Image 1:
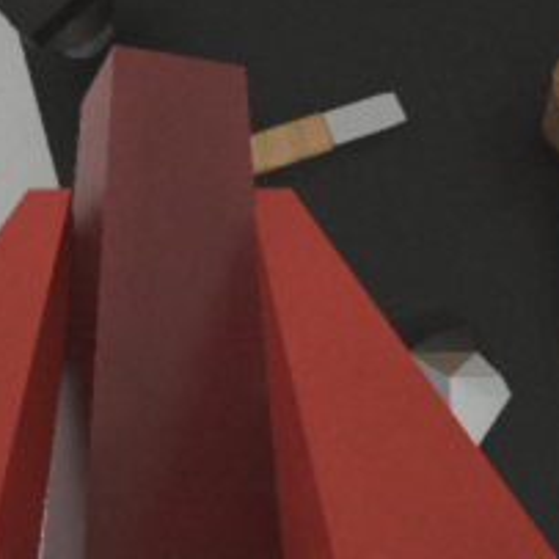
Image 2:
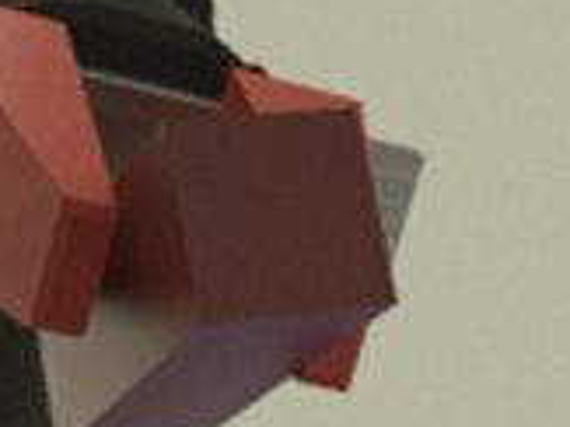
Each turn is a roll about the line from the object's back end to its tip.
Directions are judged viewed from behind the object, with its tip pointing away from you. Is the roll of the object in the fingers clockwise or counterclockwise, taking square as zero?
Clockwise
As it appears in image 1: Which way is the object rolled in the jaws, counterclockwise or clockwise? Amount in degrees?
Clockwise, 18.0 deg
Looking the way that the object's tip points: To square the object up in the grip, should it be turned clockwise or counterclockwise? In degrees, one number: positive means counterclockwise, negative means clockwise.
18.0
